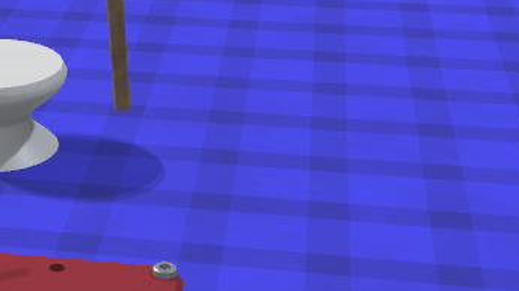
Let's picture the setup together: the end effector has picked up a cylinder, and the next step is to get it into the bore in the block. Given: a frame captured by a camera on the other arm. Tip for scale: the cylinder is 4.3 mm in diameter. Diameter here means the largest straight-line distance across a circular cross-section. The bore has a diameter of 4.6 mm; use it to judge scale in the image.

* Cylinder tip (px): (122, 107)
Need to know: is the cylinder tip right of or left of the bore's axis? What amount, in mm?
16.2 mm right
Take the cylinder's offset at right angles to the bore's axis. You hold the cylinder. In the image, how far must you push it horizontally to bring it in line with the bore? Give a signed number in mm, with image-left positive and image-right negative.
+16.2 mm
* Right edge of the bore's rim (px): (65, 268)
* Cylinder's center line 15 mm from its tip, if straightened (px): (125, 51)
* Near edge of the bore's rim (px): (56, 271)
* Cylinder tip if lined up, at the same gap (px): (59, 127)
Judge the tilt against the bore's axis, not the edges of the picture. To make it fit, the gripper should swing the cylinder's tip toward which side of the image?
Left
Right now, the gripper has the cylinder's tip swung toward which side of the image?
Right
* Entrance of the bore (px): (57, 267)
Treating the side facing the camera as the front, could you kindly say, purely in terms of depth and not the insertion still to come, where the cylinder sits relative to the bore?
Behind it
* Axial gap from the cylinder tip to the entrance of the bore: 40.6 mm
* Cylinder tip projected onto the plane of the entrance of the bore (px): (115, 245)
